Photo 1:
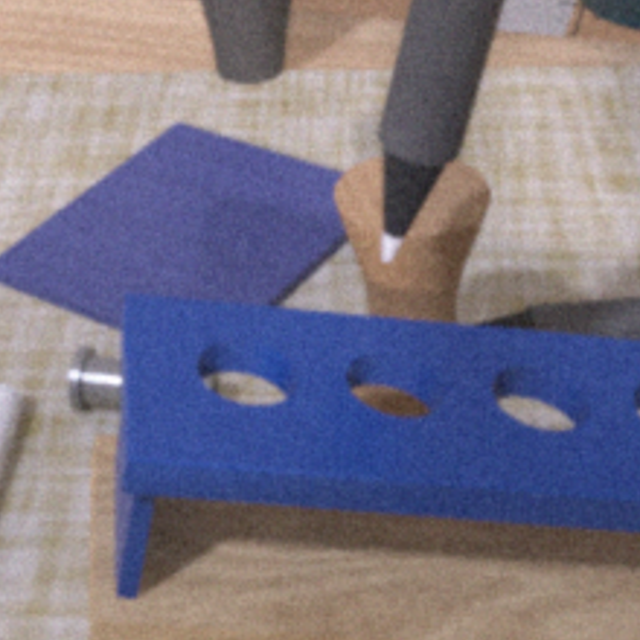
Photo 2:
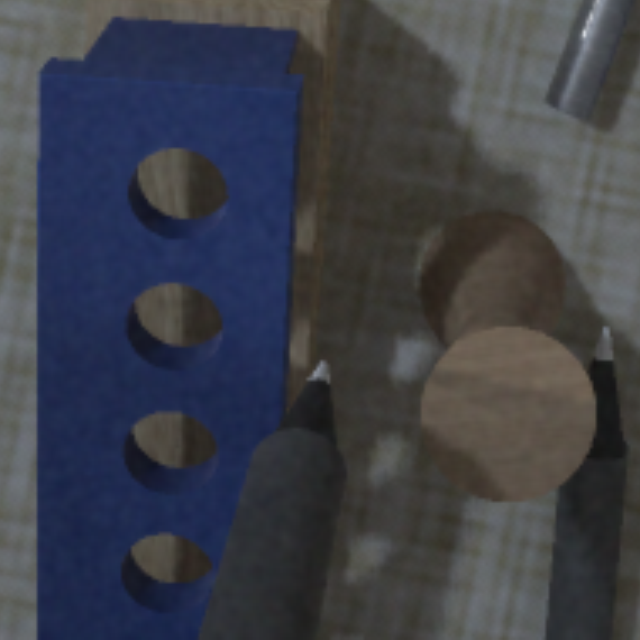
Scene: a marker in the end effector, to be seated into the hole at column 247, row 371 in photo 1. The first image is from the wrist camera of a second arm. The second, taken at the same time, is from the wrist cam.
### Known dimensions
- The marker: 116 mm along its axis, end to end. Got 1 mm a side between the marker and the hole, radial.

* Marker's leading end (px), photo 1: (386, 260)
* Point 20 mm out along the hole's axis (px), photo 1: (271, 257)
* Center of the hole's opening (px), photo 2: (178, 194)
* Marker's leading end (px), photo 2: (323, 365)
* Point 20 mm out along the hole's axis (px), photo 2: (146, 268)
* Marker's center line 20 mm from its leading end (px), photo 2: (301, 459)
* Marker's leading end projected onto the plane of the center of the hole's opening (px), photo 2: (327, 340)
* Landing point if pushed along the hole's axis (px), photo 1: (378, 291)

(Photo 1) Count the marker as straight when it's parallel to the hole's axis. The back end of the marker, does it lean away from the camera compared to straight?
No

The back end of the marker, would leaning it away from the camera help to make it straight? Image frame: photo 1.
Yes

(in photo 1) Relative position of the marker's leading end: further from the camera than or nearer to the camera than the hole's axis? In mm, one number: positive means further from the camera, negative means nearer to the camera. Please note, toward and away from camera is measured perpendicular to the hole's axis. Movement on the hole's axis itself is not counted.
27.8

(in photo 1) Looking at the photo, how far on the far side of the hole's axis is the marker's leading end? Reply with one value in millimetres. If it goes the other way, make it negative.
27.8

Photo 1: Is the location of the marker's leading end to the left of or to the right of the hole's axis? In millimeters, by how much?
Right, 16.4 mm

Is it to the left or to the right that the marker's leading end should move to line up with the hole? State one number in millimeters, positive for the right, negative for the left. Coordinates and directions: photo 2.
-27.2
